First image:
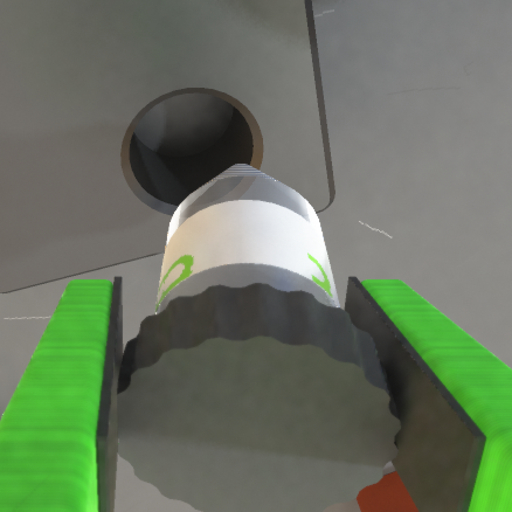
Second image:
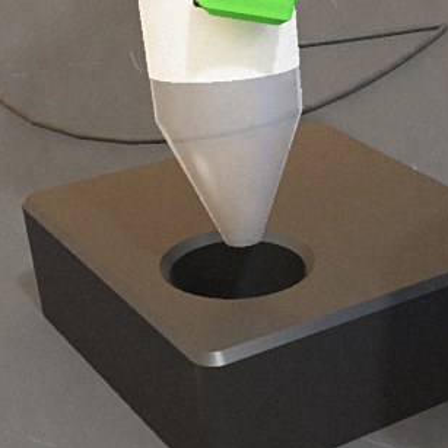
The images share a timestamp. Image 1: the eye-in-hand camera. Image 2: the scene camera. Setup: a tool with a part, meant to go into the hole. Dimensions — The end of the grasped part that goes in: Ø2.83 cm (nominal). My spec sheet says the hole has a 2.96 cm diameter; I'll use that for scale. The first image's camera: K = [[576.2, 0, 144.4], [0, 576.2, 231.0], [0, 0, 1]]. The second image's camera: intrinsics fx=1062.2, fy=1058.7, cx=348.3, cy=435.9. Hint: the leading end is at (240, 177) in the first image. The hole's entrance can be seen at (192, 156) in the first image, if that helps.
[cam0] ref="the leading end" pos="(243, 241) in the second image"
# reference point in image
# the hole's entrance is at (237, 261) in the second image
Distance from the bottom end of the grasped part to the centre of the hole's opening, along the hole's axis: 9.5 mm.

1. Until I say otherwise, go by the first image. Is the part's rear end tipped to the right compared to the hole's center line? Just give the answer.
no
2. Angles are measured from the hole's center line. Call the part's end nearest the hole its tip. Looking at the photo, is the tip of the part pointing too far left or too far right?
It's pointing too far right.
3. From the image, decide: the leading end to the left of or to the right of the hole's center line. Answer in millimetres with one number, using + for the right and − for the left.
9.2
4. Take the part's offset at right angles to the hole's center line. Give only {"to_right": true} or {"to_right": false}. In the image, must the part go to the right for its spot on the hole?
{"to_right": false}
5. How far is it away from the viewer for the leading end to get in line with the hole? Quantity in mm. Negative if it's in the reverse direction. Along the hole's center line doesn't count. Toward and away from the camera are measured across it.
-3.8
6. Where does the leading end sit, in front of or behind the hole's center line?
behind
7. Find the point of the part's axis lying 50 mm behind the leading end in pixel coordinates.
(246, 335)
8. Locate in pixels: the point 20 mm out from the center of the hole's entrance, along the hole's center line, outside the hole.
(202, 199)
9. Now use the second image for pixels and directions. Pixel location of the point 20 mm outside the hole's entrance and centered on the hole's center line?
(231, 173)
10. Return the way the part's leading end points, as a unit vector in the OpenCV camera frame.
[0.06, 0.88, 0.47]
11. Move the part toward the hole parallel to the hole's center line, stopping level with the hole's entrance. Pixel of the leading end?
(246, 282)
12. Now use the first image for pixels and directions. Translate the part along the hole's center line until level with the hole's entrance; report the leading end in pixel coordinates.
(233, 158)
